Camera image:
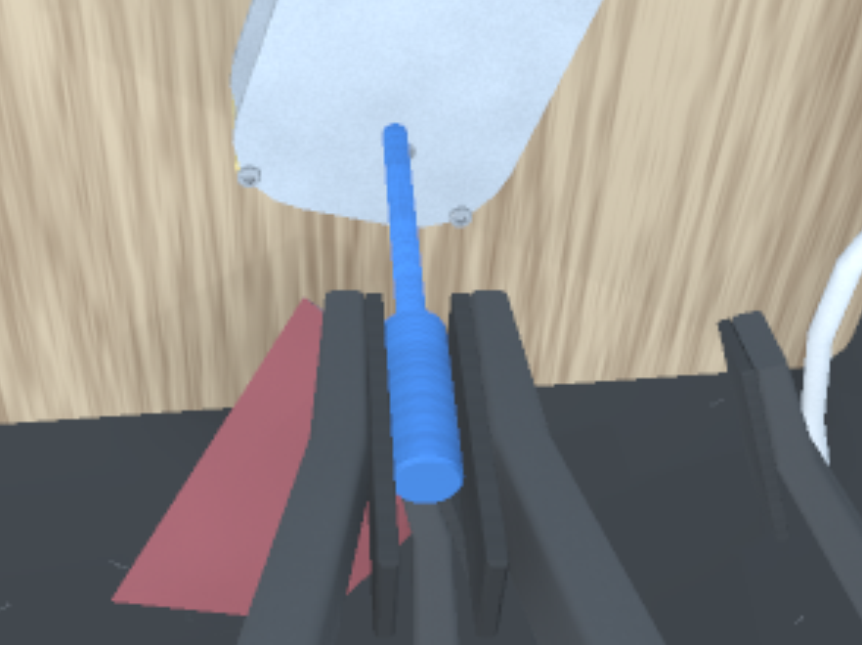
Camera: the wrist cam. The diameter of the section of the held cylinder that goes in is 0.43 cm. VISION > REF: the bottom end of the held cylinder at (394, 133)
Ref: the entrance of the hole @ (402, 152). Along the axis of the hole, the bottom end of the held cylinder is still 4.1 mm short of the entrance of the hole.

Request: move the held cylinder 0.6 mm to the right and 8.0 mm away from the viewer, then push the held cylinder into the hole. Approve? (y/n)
No. Tilt the held cylinder's rear end 5 degrees to the right, pivoting on its leading end. Then make that move, and slide it straight in.
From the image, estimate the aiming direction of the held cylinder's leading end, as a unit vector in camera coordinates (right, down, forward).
[0.00, -0.59, 0.81]
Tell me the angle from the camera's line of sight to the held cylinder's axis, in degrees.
37 degrees
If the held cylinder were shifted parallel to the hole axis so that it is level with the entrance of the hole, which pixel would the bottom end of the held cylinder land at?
(391, 119)
